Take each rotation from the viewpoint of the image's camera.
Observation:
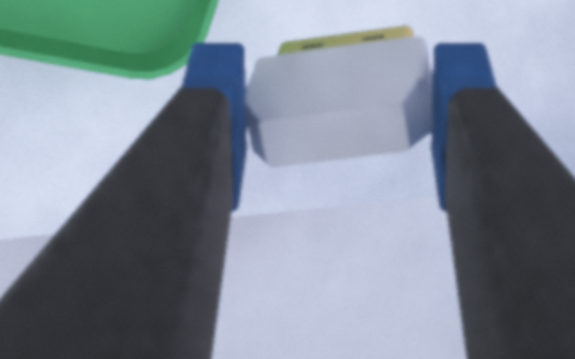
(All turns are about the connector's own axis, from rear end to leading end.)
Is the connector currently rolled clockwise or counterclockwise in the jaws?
Counterclockwise
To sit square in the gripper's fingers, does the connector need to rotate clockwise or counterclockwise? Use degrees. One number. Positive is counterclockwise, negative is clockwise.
-10
